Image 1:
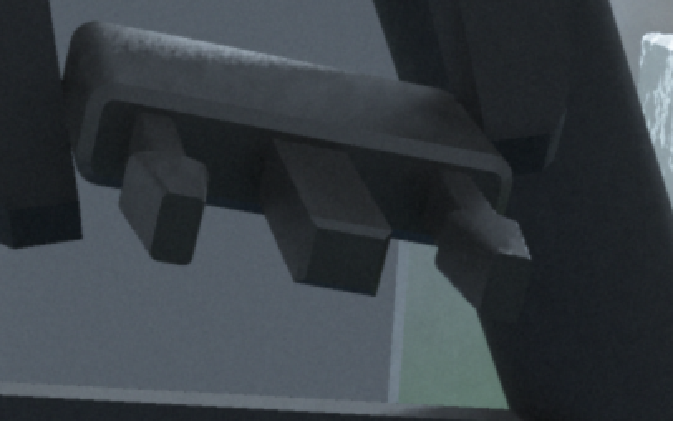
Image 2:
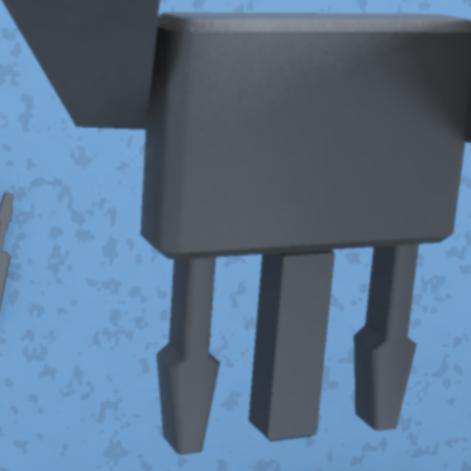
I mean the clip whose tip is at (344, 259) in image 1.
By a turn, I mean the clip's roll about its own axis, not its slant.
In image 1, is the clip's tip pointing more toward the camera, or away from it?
Toward
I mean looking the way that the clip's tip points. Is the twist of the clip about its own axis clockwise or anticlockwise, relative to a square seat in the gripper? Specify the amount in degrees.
19° anticlockwise
